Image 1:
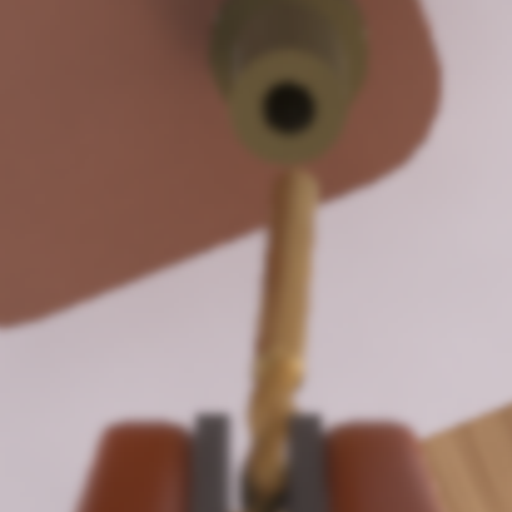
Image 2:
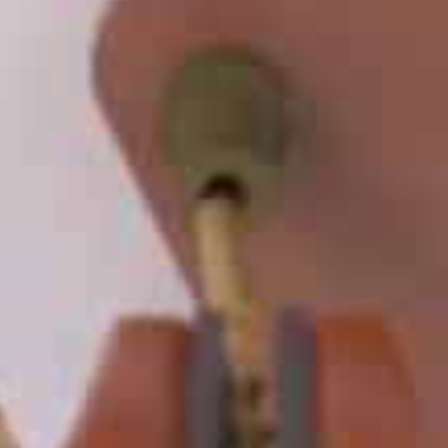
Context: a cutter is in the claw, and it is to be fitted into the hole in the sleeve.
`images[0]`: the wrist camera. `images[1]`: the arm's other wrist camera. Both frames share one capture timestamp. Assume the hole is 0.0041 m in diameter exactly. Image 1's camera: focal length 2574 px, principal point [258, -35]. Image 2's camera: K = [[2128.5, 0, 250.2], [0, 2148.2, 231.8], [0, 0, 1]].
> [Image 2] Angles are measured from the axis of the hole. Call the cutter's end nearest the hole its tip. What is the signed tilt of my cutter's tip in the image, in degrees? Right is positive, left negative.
-2.2°

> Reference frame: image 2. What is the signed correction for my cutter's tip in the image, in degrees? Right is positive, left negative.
2.2°

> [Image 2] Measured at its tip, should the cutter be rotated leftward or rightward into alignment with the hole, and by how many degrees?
Rightward, 2.2°

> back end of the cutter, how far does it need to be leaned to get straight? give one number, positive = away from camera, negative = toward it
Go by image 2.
+7.5°

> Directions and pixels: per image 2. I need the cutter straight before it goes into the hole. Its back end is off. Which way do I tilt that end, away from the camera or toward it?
Away from the camera.

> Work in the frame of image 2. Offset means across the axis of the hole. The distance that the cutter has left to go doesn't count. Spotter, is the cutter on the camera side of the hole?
Yes
